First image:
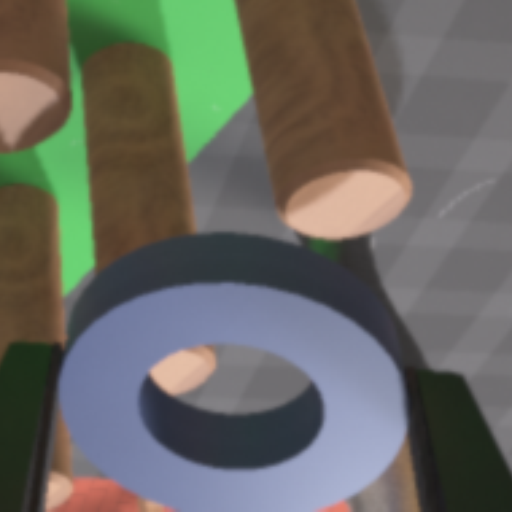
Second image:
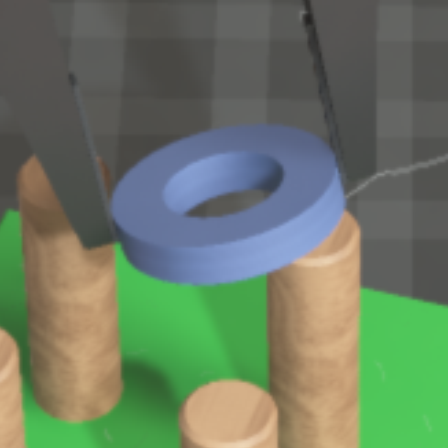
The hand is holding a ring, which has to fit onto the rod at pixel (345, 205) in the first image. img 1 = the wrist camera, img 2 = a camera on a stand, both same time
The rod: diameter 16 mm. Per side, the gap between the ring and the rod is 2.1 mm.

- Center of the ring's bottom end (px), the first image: (229, 353)
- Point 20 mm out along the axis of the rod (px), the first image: (387, 371)
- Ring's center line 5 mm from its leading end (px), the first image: (230, 390)
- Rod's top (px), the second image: (312, 229)
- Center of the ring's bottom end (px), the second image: (233, 222)
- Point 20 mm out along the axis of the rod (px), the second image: (312, 142)
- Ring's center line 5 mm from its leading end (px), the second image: (226, 197)
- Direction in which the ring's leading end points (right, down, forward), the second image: [0.17, 0.83, 0.53]
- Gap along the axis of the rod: 12.6 mm
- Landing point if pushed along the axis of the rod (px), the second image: (234, 277)
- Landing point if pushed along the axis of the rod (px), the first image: (214, 254)

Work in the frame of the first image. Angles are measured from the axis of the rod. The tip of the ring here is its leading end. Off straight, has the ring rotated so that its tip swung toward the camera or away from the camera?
Away from the camera

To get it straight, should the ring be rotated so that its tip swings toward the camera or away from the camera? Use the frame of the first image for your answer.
Toward the camera

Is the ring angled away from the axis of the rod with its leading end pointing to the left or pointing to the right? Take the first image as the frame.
Right

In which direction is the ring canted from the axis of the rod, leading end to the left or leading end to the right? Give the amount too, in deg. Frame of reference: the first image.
Right, 5.8 degrees

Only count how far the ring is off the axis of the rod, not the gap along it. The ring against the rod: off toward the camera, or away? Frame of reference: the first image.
away

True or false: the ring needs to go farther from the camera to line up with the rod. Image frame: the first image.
False

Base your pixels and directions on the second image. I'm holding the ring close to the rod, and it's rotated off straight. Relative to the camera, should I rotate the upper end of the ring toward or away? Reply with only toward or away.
toward
